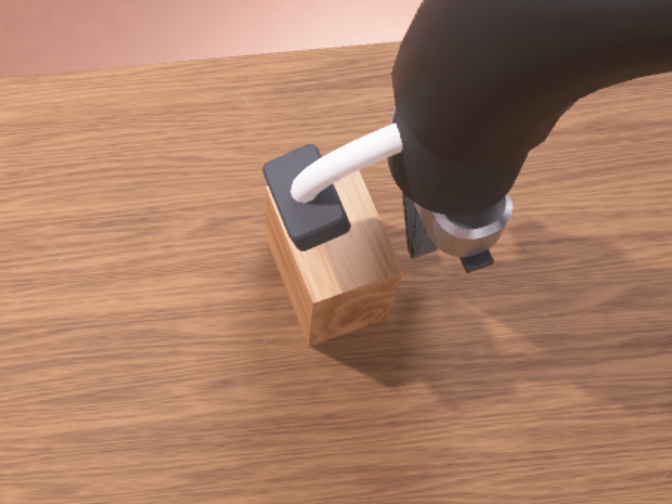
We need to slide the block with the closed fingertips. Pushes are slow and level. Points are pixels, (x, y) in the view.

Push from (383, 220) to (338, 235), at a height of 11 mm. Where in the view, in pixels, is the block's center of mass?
(330, 255)

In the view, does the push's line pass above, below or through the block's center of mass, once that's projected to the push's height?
Above it

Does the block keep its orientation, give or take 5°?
No.
